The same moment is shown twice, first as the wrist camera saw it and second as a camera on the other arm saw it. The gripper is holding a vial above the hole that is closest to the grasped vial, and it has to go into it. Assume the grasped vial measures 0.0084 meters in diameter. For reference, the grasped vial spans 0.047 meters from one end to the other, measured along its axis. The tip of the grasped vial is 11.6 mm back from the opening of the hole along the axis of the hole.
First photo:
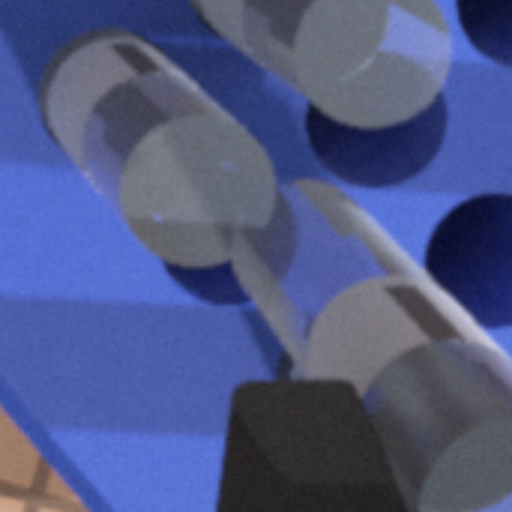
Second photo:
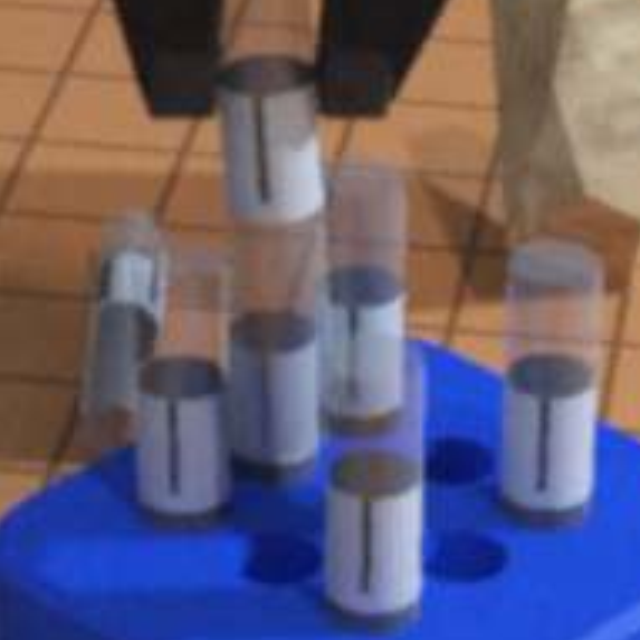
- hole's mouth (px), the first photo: (227, 238)
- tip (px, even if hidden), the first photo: (300, 245)
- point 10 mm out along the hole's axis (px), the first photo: (265, 279)
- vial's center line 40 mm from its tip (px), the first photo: (476, 460)
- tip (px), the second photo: (290, 434)
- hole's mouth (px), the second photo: (277, 558)
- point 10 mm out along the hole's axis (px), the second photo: (276, 465)
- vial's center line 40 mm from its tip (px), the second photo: (261, 22)
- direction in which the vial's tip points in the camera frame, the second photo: [0.02, 0.80, 0.60]
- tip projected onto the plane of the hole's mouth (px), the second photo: (291, 542)
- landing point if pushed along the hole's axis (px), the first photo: (253, 199)
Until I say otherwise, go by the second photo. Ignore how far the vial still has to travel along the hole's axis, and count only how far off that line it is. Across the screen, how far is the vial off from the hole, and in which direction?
1.3 mm to the right
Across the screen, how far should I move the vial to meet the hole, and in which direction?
1.3 mm to the left
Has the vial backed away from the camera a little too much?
Yes
